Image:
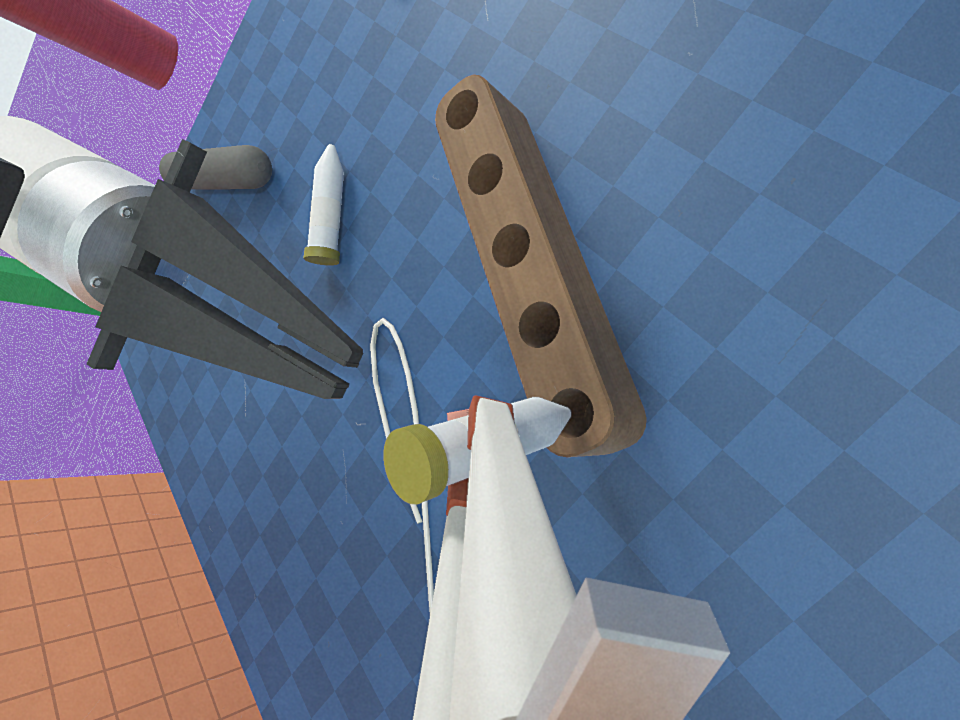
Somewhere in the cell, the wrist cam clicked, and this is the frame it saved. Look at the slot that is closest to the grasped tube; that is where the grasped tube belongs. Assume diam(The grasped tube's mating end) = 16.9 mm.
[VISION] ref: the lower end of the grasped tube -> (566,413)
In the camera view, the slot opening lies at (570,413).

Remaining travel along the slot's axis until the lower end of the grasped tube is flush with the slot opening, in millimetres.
4.0 mm

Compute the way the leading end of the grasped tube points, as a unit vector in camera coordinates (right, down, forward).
[0.70, -0.13, 0.70]

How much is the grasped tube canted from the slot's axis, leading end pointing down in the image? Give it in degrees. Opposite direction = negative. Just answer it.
-14

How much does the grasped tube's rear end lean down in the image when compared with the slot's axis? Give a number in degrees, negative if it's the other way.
14

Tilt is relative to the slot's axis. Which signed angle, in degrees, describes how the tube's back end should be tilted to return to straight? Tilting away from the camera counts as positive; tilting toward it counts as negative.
-10°

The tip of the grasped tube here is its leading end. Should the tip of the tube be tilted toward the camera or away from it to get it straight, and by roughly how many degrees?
Away from the camera, 10°

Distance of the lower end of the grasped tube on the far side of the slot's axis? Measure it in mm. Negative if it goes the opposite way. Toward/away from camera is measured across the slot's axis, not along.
-0.3

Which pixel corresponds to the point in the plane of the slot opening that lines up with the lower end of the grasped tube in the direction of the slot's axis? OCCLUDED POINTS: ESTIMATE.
(571,413)

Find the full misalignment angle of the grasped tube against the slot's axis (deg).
17°
